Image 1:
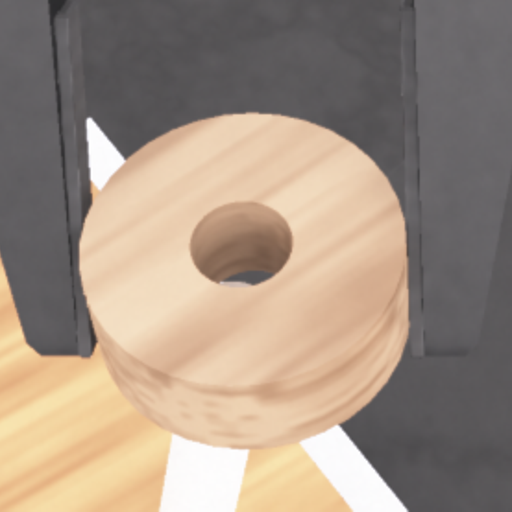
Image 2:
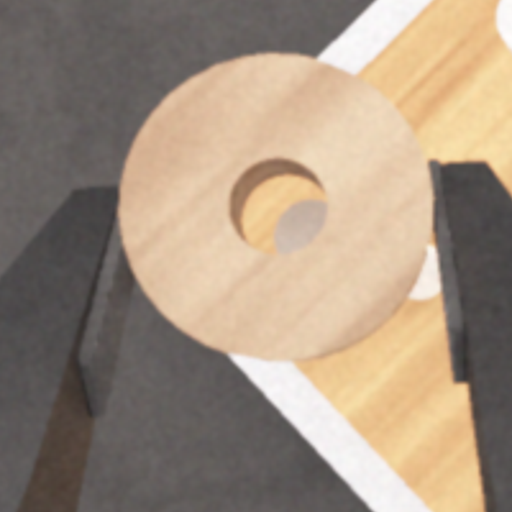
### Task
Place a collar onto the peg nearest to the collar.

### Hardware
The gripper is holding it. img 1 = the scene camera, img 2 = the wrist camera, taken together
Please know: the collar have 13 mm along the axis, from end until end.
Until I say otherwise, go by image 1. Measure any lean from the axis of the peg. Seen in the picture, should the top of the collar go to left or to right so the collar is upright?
right
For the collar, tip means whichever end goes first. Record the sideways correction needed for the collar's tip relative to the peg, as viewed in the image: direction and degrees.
Left, 11°
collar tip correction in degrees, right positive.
-11
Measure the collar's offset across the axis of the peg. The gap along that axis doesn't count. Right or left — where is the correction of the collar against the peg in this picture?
Left
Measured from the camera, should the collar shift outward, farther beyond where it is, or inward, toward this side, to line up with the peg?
Outward
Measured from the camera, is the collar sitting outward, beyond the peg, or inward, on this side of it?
Inward
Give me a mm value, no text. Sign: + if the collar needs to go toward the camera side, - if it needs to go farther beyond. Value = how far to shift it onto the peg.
-1.5
